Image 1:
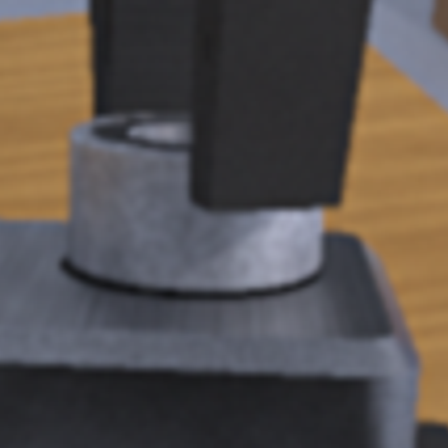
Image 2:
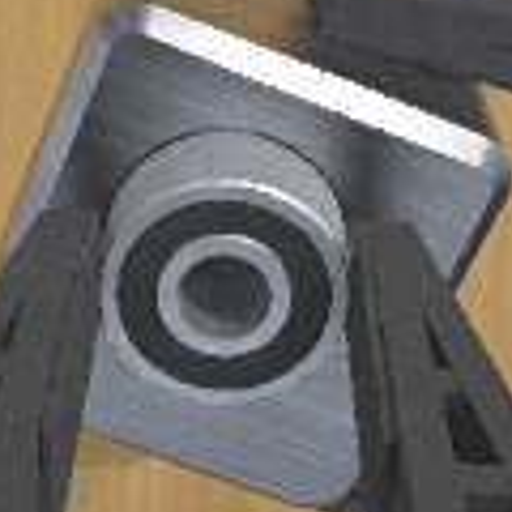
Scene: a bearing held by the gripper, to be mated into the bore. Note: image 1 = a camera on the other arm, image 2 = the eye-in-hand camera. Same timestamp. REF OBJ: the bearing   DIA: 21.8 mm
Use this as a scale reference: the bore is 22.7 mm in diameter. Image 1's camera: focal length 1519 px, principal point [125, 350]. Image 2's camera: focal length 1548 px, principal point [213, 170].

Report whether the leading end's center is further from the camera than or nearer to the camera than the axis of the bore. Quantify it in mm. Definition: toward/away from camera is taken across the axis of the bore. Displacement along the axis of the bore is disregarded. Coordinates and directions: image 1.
0 mm
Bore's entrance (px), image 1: [189, 266]
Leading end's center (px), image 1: [192, 257]
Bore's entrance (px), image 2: [225, 241]
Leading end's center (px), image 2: [225, 242]
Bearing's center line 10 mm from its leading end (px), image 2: [224, 293]
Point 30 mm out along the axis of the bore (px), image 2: [218, 420]
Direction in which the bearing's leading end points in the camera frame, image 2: [0.02, -0.40, 0.92]
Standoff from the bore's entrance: 1 mm
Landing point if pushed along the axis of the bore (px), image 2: [225, 238]
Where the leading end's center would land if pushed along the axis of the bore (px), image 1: [192, 266]
